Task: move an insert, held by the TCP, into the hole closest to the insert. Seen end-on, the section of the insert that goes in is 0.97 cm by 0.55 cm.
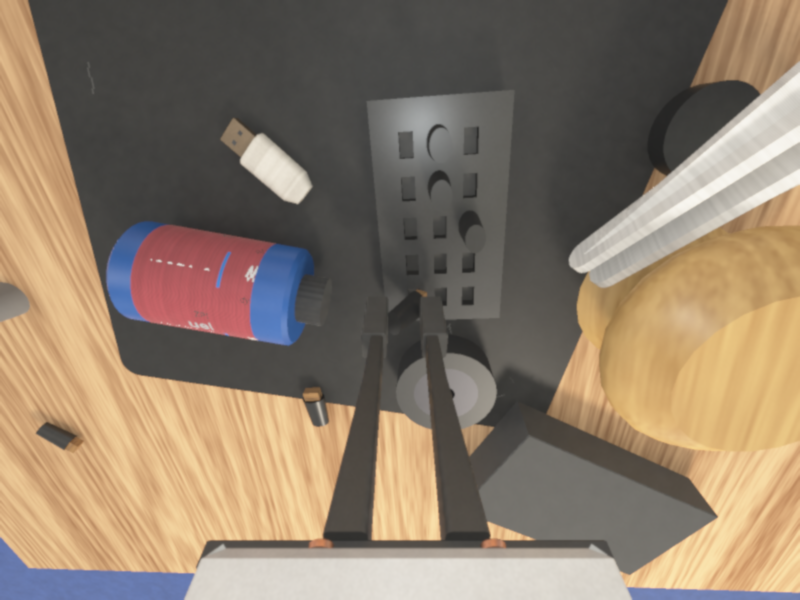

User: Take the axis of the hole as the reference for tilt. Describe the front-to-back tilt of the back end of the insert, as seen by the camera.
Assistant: Leaning away from the camera

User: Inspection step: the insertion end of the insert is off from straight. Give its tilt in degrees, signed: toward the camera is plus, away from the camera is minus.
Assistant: 2°

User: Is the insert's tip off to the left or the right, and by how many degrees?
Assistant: The right, 29°

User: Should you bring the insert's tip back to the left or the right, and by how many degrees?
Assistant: The left, 29°

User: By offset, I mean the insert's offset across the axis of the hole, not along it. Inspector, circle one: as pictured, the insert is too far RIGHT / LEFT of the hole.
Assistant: Right
